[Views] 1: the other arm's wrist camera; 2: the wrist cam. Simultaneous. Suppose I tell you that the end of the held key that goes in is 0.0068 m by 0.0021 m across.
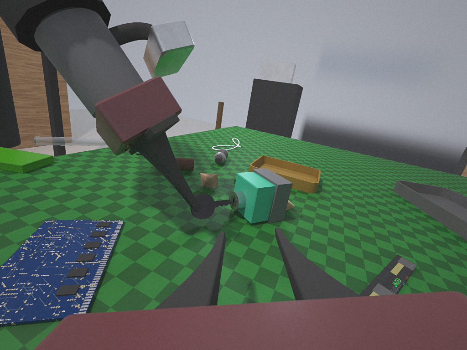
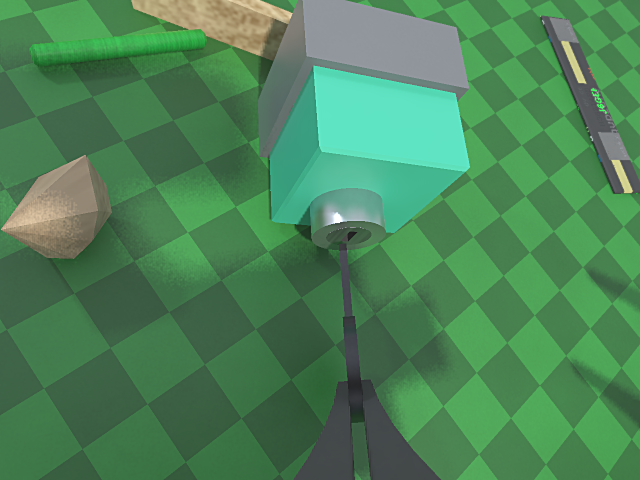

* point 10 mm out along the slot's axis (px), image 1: [225, 202]
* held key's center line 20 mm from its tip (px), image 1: [215, 204]
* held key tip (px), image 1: [231, 202]
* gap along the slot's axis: 2 mm
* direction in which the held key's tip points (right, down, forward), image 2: [-0.06, -0.92, 0.38]
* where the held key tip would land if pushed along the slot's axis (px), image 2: [342, 238]
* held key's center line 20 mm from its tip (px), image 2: [348, 314]
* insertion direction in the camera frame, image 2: [-0.06, -0.92, 0.38]
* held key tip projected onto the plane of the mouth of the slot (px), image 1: [232, 201]
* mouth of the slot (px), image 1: [233, 200]
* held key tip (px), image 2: [342, 245]
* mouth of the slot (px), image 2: [348, 236]

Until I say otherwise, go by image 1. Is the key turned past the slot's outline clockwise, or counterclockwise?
counterclockwise

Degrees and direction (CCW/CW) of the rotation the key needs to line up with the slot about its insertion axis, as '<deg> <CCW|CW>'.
24 CW
